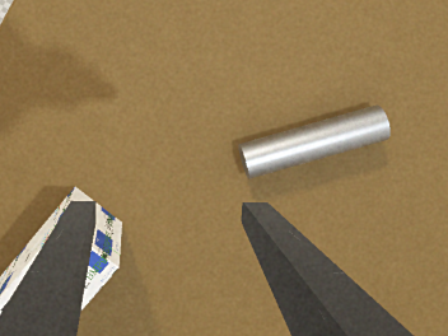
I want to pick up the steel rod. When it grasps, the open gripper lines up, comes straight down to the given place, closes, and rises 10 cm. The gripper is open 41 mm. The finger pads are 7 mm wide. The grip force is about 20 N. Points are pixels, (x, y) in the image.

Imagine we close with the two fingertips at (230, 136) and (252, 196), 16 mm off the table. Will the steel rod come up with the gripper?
No.
